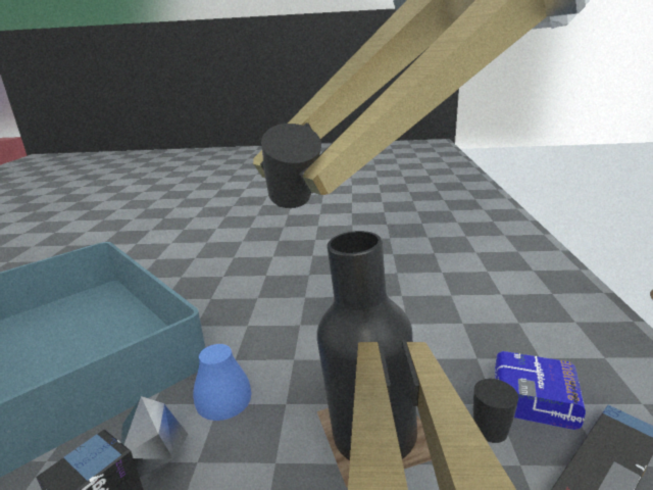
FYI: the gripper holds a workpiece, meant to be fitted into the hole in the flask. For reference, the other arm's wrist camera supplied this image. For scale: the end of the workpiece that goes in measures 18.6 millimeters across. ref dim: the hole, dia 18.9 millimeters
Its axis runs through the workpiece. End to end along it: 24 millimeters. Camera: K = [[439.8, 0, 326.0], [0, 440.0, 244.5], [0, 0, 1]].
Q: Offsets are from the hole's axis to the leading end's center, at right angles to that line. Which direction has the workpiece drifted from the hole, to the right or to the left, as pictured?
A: It has drifted to the left.

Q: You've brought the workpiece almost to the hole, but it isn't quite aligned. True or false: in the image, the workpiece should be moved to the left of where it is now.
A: False

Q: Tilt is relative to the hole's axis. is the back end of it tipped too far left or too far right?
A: right

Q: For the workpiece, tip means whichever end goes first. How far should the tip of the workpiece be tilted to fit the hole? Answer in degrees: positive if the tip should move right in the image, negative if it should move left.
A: +10.2°

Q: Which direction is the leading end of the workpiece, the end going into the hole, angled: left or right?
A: left

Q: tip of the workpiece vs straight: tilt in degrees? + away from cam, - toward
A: +28.4°

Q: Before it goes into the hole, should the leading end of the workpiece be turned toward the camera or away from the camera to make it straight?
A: toward

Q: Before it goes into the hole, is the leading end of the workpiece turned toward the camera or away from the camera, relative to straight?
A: away
